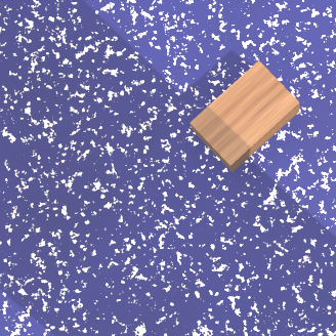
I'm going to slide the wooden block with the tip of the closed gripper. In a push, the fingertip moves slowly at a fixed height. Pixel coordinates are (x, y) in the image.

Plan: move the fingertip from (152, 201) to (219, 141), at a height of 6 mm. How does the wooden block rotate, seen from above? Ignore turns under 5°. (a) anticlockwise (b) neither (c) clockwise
b
